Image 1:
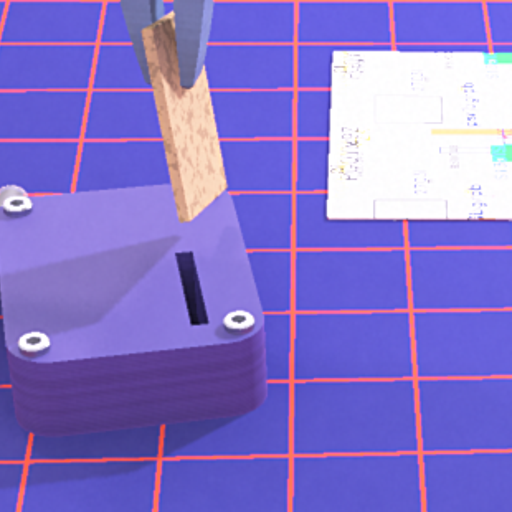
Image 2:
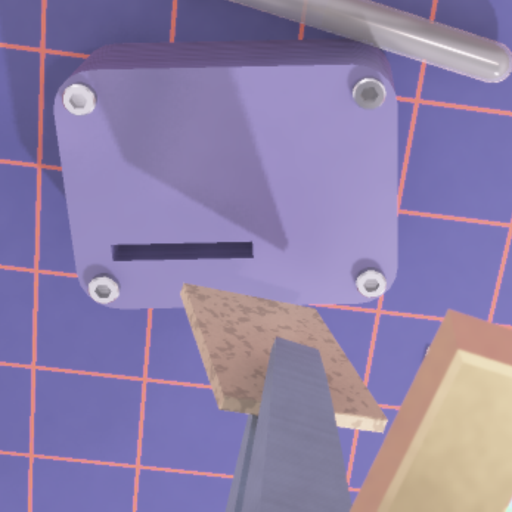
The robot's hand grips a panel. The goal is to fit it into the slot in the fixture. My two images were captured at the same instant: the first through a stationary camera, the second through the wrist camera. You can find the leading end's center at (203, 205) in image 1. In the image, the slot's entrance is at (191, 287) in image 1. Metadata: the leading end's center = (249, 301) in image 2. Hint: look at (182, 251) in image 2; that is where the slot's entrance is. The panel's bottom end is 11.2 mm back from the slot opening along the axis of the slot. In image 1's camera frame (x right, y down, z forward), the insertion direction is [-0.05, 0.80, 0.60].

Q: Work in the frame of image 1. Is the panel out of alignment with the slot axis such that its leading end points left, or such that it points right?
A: right
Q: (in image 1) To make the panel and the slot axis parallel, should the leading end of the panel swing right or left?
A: left
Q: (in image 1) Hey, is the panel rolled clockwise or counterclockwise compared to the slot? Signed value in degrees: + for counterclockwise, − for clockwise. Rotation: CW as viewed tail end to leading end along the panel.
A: -22
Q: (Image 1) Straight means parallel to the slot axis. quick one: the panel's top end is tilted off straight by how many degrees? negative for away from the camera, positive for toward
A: -18°
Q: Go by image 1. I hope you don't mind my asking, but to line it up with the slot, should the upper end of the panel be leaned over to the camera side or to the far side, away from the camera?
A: Camera side
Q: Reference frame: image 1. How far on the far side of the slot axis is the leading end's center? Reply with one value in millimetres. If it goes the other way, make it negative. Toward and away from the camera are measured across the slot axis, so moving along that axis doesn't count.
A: 14.8
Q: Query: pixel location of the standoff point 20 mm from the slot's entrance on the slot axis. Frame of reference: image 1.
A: (185, 205)
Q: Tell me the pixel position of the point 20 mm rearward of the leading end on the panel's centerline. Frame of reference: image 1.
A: (186, 113)
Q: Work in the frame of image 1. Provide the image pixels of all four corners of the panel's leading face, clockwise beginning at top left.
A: (179, 223), (217, 189), (227, 188), (190, 222)
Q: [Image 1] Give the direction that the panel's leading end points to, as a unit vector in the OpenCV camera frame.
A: [0.12, 0.93, 0.35]
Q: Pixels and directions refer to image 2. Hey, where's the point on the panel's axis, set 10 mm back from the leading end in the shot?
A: (261, 324)
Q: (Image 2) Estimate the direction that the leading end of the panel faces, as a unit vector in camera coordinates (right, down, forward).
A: [-0.32, -0.23, 0.92]
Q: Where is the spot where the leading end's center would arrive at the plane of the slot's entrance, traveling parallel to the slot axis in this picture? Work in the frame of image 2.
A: (254, 271)
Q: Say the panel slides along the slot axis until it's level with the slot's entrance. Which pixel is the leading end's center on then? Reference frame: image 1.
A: (206, 249)
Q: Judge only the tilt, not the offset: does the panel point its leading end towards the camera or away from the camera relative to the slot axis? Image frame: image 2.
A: away
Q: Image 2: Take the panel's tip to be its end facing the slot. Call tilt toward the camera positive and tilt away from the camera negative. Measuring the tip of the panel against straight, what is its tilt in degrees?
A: -11°
